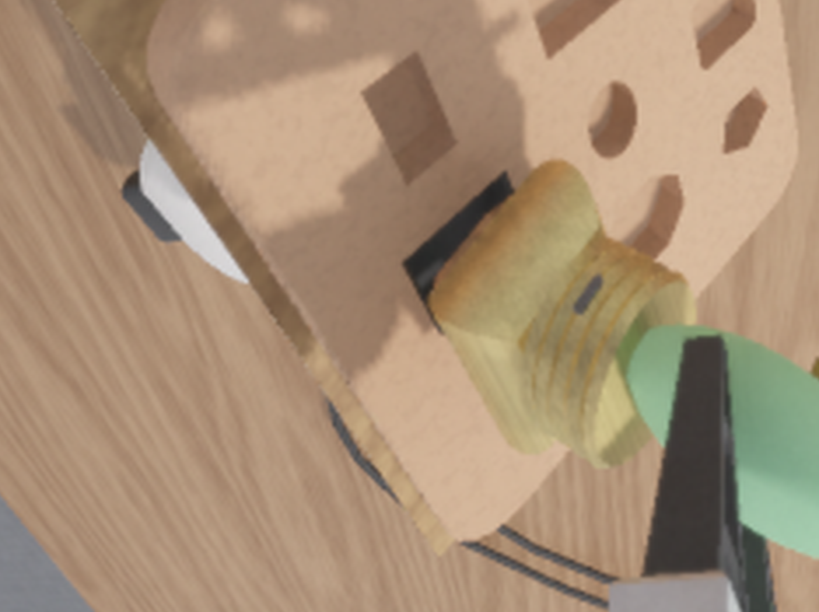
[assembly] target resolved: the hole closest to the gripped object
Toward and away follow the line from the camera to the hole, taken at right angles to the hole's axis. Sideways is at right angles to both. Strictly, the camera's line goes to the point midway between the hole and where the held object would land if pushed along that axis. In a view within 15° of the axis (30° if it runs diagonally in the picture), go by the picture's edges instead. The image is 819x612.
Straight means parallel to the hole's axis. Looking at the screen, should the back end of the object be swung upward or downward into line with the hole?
downward

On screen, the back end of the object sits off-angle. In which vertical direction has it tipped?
Up

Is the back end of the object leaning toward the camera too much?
No

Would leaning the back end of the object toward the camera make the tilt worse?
No

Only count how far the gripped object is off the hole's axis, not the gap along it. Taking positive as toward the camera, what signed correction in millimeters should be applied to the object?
-1.5 mm

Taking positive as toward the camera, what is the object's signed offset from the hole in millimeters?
+1.5 mm

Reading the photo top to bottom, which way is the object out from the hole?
Toward the bottom

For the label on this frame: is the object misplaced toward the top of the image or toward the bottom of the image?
Bottom

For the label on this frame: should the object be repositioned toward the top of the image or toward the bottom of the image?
Top
